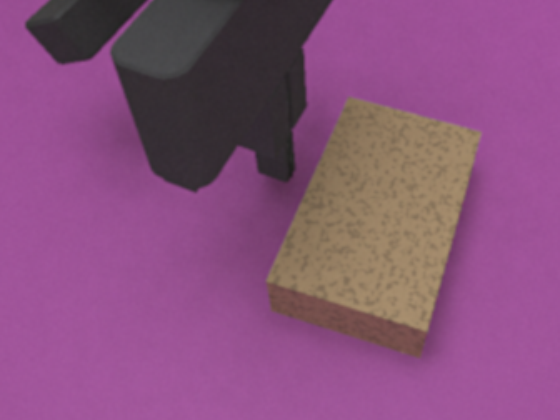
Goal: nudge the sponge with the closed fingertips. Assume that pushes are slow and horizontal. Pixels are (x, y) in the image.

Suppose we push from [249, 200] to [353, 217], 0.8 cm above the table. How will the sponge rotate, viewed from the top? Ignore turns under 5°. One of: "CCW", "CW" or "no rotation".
no rotation
